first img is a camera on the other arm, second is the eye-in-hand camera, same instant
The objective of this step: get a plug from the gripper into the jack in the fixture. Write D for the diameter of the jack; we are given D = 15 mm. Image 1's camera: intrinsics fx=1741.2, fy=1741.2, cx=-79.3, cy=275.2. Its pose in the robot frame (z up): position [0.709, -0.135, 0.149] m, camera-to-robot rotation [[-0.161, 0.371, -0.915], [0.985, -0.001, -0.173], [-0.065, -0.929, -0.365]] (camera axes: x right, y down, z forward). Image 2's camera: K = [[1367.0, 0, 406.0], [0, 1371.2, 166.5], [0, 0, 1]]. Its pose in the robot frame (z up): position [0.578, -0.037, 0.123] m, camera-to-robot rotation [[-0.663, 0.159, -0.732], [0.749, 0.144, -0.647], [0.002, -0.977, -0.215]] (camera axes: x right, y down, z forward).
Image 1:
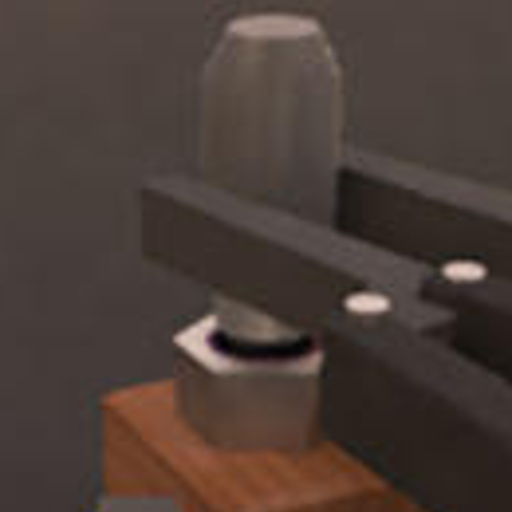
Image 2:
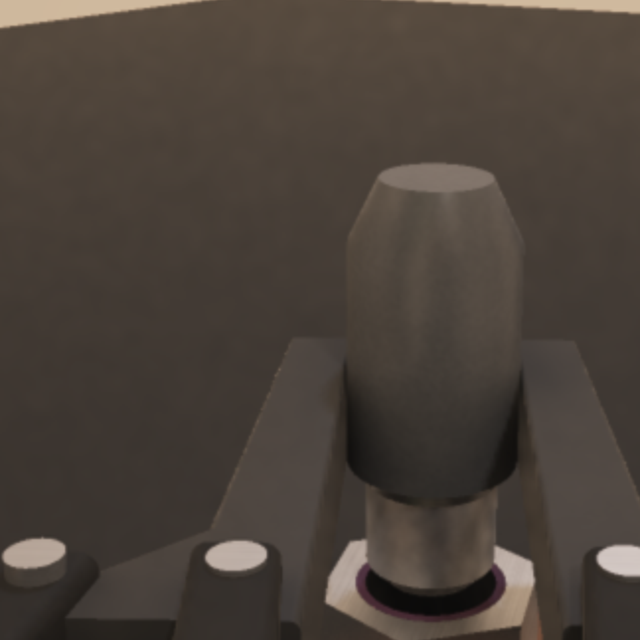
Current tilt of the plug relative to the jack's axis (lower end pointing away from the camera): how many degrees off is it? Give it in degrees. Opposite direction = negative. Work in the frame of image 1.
1

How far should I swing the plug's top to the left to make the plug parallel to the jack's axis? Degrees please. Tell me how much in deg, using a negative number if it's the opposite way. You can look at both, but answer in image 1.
1

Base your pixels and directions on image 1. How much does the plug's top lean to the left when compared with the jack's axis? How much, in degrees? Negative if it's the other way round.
-1
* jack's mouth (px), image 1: (264, 340)
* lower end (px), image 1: (263, 333)
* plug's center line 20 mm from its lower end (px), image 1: (267, 205)
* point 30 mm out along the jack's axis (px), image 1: (265, 145)
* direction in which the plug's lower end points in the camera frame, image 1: [0.05, 0.92, 0.38]
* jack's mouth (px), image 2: (430, 581)
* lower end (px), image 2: (429, 571)
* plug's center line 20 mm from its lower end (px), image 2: (432, 407)
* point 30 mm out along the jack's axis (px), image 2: (432, 329)
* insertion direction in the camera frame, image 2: [0.00, 0.98, 0.21]
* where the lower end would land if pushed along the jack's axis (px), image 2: (429, 580)
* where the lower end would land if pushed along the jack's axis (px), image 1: (263, 340)

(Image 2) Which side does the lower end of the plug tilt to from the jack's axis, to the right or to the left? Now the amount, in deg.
1° left
